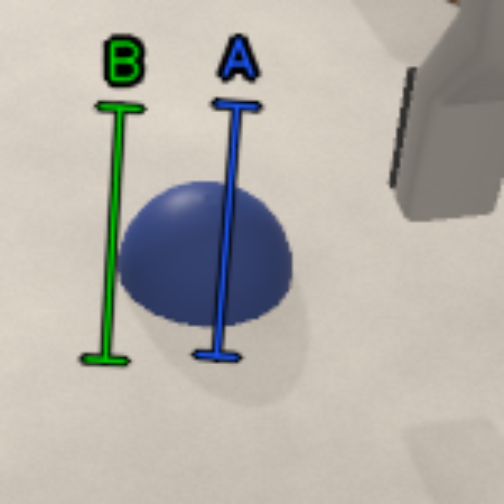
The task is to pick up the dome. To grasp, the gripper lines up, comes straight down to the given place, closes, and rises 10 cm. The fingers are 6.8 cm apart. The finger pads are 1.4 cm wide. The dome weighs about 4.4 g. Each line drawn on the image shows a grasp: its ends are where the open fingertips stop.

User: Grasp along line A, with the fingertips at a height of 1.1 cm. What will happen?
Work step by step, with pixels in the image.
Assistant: Open fingertips: (216, 356) and (236, 105)
Way in: clear.
The fingers overlap it by 0.4 cm from their tips.
They meet a corner or a slope.
That's too steep for friction to hold.
Answer: It slips out of the fingers as they lift.
